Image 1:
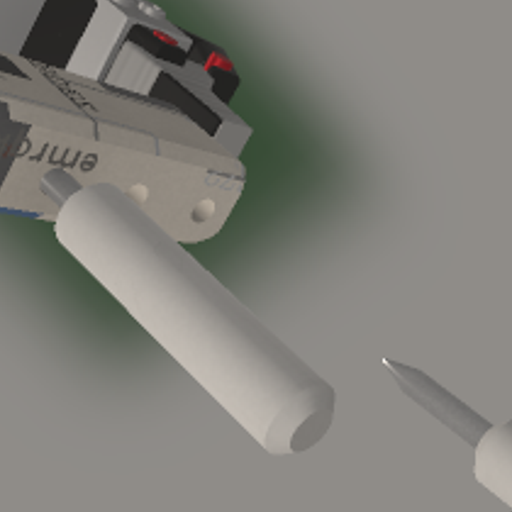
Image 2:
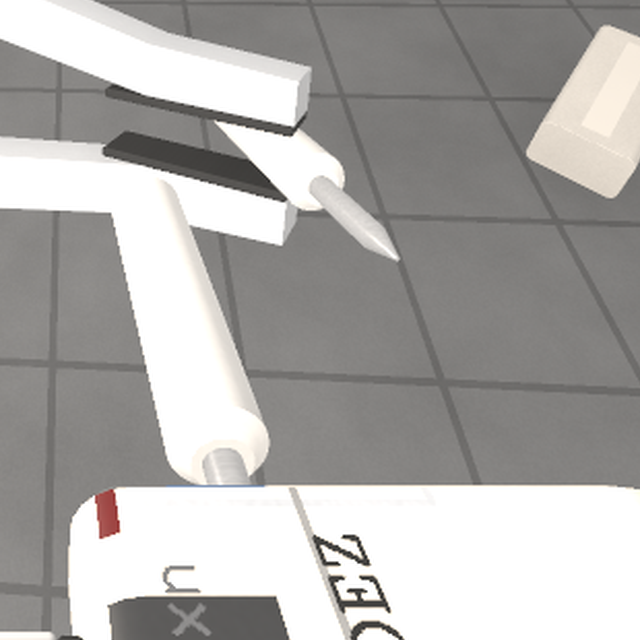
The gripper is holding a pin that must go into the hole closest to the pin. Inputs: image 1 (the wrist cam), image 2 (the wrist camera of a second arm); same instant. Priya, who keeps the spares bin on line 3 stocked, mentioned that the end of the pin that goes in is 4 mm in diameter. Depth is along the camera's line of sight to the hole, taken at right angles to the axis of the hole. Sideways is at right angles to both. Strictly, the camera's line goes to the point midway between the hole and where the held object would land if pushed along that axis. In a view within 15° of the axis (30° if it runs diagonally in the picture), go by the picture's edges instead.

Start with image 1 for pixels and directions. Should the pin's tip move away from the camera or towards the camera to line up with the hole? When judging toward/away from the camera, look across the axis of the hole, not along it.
towards

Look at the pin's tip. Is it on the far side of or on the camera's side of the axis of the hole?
far side

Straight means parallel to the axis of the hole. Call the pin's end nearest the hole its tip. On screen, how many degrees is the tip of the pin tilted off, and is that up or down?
3°, down

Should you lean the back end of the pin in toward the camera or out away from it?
away
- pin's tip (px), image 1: [384, 359]
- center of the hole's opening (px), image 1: [203, 211]
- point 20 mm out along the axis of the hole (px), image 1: [283, 283]
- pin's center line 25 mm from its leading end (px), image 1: [506, 454]
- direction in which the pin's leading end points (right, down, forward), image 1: [-0.71, -0.50, 0.50]
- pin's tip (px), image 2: [397, 258]
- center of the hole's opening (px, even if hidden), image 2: [559, 527]
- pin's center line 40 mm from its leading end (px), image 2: [274, 144]
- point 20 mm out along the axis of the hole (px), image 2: [443, 362]
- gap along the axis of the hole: 39.3 mm
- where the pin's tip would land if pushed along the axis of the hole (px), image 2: [600, 529]
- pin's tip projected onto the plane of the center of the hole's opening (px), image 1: [220, 213]

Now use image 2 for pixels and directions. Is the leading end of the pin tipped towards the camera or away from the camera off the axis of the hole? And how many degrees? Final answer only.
towards, 1°

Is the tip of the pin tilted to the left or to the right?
The tip is tilted to the right.

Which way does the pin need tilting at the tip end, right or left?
Left

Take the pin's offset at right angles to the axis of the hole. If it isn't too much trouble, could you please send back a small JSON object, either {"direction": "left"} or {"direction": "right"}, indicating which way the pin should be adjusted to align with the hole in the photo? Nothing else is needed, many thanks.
{"direction": "left"}

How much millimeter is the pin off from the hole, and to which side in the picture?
2.9 mm to the right
